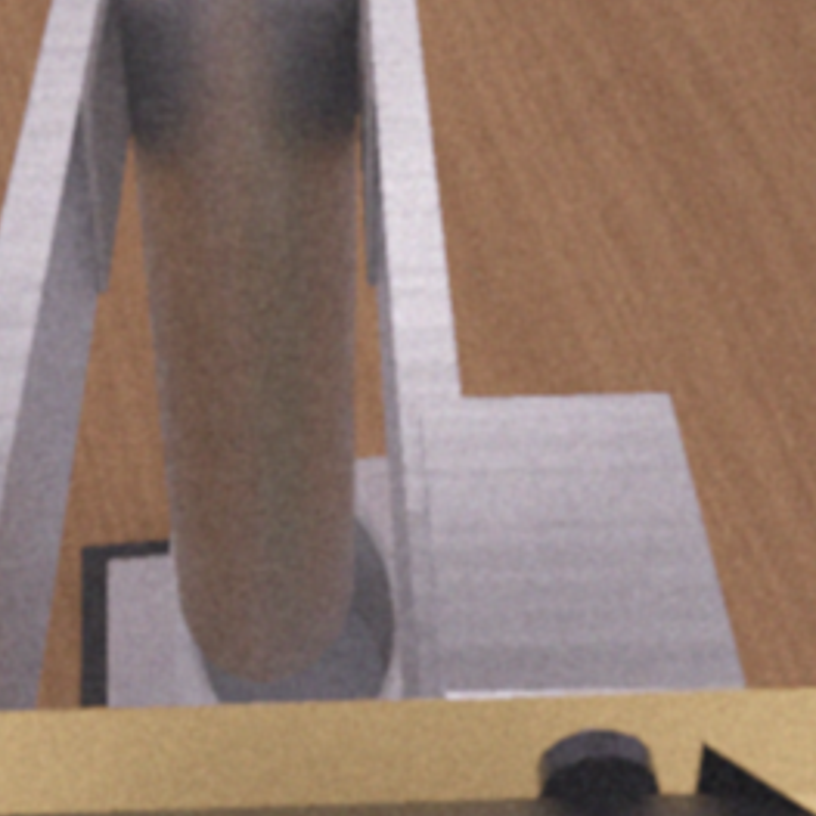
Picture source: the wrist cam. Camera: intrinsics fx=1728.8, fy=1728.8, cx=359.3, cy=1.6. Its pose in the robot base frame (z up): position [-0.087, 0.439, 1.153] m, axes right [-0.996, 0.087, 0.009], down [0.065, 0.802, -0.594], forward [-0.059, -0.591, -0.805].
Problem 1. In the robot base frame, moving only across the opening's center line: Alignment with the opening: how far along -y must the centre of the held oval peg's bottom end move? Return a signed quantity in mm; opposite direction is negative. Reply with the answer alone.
-1.7

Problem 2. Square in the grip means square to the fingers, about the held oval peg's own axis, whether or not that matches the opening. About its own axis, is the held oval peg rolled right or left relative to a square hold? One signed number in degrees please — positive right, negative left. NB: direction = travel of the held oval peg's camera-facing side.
0

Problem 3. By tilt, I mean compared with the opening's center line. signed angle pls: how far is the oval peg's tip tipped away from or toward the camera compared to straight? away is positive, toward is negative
-15°

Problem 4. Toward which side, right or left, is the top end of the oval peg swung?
right

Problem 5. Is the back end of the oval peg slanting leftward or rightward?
It slants rightward.

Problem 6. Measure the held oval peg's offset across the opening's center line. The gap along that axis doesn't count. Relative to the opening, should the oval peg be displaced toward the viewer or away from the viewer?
Toward the viewer

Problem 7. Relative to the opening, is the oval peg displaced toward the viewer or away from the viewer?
Away from the viewer

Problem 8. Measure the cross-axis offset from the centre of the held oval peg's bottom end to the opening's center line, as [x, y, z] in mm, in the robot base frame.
[-2.9, 1.7, 0.0]

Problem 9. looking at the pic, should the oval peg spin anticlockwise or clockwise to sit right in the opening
anticlockwise

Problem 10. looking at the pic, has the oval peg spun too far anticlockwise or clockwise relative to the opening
clockwise

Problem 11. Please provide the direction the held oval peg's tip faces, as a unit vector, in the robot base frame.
[0.02, 0.27, -0.96]

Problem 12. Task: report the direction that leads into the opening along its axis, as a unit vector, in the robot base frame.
[0.00, 0.00, -1.00]

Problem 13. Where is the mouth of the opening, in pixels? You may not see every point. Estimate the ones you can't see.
(295,611)

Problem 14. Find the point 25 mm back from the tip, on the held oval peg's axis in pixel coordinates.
(259,431)

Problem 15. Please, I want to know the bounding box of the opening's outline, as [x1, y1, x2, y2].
[195, 485, 395, 750]

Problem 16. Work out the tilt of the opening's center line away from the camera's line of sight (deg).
17

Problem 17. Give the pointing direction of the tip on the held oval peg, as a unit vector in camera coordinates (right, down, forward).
[-0.01, 0.79, 0.62]

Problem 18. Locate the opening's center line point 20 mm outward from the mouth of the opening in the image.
(291,552)

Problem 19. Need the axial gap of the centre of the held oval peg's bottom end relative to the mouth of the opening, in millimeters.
8.4

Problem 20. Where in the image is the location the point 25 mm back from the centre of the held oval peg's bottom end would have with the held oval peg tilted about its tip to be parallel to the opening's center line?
(257,491)

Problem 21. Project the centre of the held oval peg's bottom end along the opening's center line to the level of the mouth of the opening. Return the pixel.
(268,598)

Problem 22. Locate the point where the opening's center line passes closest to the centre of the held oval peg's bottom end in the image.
(293,588)
